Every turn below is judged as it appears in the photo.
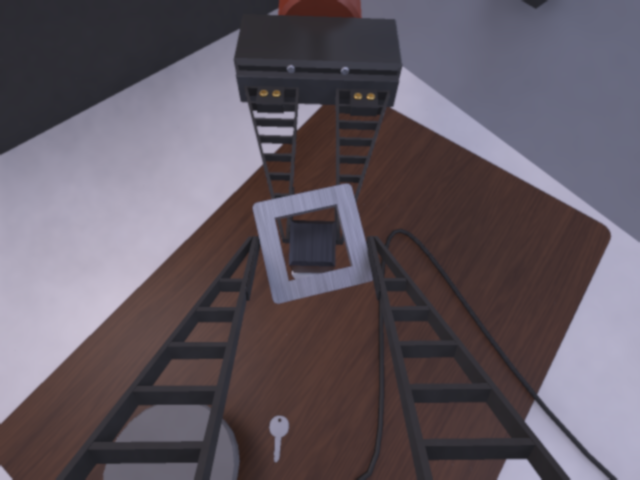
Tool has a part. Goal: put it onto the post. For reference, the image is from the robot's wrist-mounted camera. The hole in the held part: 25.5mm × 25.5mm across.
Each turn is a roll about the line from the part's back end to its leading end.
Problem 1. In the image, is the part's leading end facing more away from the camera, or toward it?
Away
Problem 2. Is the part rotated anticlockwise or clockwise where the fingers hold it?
Anticlockwise
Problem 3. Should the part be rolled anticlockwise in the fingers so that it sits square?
No
